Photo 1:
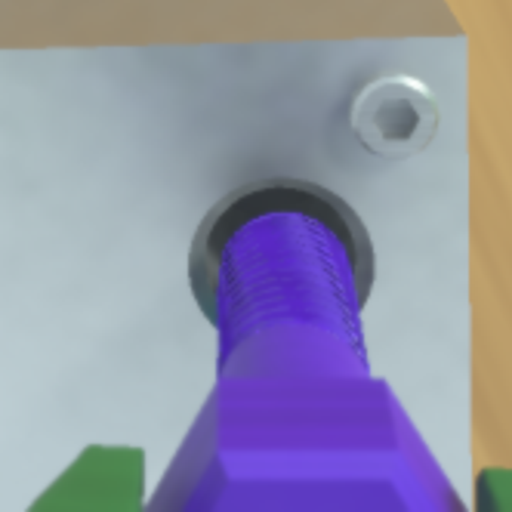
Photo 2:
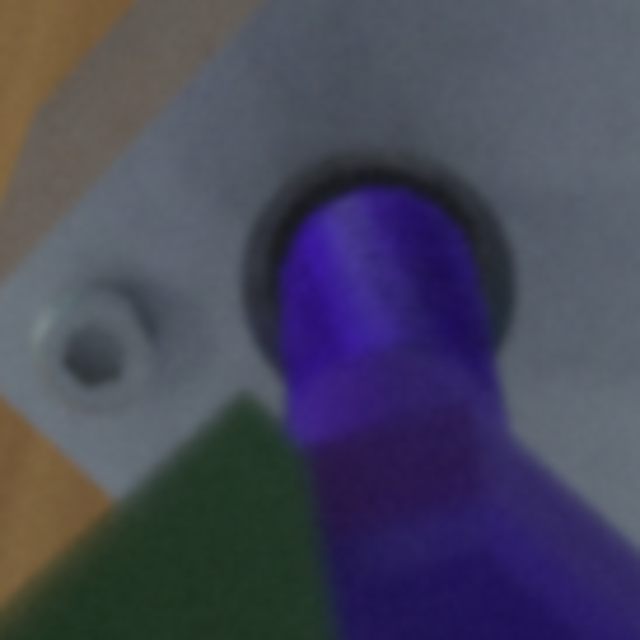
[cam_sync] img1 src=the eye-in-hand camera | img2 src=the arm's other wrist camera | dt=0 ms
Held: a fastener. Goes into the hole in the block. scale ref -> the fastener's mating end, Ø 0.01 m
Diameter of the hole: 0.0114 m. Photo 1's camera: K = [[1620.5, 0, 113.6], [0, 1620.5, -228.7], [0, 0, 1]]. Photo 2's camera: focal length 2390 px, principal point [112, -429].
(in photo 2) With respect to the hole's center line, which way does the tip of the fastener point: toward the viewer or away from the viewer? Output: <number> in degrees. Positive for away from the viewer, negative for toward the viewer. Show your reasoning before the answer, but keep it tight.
Tip at [380, 280]
30 mm back along its center line: [413, 595]
If it were straight, that would be at [413, 552]
The difference has a component of 44.0 px away from the viewer
At about 26.17 px/mm, that's 44.0 / 26.17 = 1.7 mm
Its rear end leans asin(1.7 / 30) = 3° that way, so its tip points toward the viewer
Final answer: -3
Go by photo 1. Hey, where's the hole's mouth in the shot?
[281, 266]
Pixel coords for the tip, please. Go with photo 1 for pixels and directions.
[284, 273]
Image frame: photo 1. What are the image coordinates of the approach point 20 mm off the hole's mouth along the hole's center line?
[304, 409]
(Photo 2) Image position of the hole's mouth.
[377, 285]
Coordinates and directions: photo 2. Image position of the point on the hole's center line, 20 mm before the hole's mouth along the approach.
[397, 448]
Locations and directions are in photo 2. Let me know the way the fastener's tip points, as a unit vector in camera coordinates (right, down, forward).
[0.07, -0.10, 0.99]
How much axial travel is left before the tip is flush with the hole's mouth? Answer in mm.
0.4 mm
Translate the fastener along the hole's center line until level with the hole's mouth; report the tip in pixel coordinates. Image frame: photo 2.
[379, 277]
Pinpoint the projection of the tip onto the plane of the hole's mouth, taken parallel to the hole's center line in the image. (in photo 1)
[283, 270]
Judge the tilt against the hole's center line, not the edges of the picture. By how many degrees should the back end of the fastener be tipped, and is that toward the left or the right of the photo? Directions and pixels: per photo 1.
2°, toward the right.
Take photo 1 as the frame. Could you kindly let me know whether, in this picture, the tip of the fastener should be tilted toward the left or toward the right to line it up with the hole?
The tip should be tilted toward the left.
